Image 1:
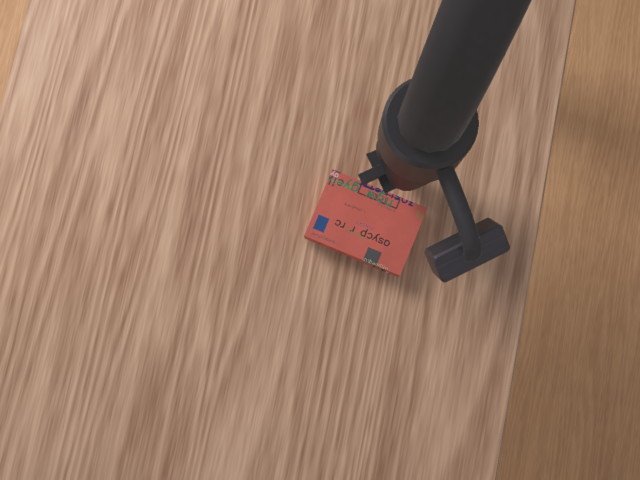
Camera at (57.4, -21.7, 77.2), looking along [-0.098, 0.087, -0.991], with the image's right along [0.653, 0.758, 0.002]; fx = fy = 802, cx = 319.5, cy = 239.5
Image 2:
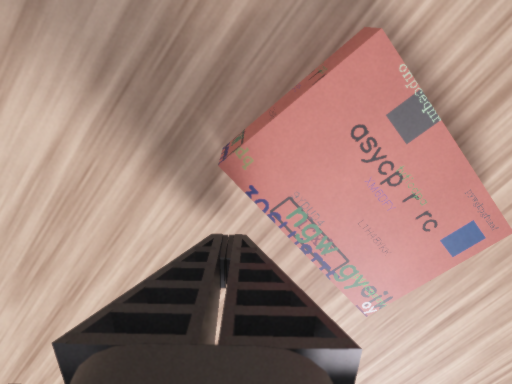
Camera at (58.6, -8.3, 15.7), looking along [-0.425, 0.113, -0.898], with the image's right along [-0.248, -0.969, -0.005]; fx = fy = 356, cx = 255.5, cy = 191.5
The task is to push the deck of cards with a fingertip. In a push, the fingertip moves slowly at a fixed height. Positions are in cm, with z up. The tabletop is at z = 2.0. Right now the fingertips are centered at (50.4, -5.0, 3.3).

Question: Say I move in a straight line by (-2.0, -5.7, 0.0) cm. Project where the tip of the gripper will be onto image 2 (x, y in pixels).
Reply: (370, 259)

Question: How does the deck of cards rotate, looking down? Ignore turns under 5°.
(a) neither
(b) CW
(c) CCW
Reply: c
